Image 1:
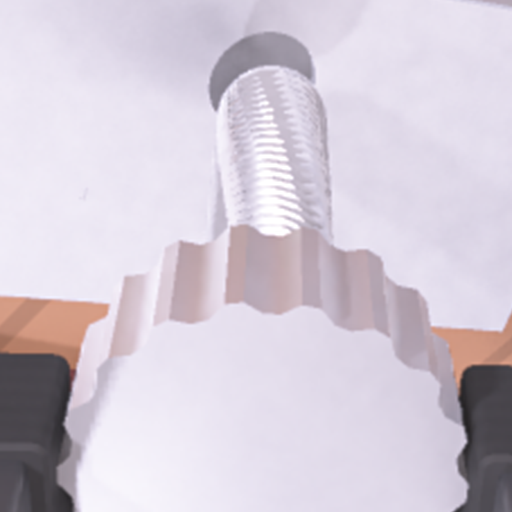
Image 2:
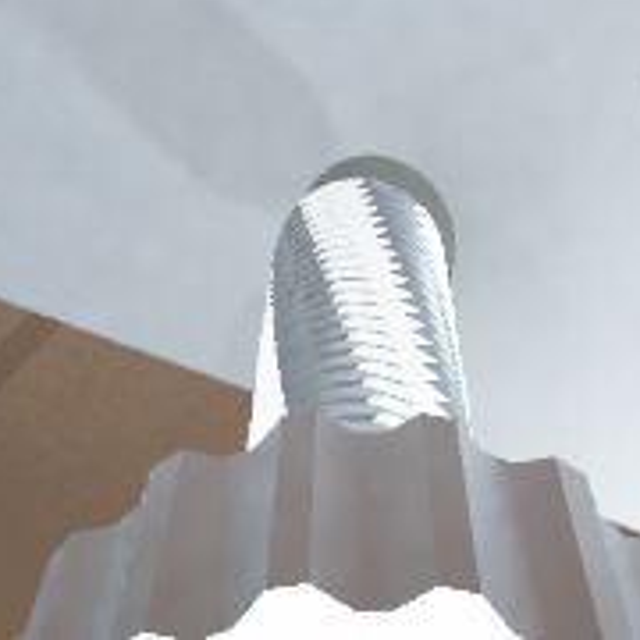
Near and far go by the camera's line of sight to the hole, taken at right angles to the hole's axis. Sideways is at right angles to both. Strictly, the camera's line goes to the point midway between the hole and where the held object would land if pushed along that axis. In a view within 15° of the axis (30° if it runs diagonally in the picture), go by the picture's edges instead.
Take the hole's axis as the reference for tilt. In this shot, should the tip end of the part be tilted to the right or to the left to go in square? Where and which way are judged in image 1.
It should be tilted to the left.

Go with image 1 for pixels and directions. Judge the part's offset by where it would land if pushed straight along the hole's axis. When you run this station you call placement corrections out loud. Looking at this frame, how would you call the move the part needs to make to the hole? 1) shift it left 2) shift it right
2

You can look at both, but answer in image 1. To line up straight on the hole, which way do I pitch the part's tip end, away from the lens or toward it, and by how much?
Toward the lens, 15°

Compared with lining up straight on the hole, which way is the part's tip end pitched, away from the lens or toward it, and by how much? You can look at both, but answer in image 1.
Away from the lens, 15°
